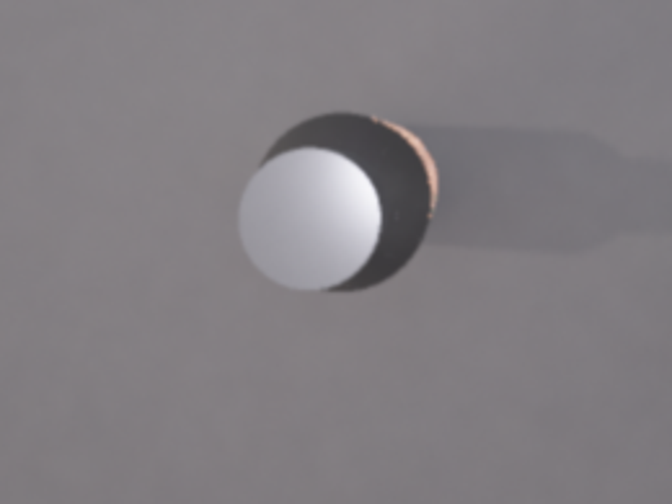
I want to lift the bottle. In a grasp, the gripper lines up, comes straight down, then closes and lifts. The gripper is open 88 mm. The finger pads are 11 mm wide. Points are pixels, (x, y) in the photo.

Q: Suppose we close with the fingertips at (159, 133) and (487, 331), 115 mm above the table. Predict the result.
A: It's held firmly, and lifts cleanly.
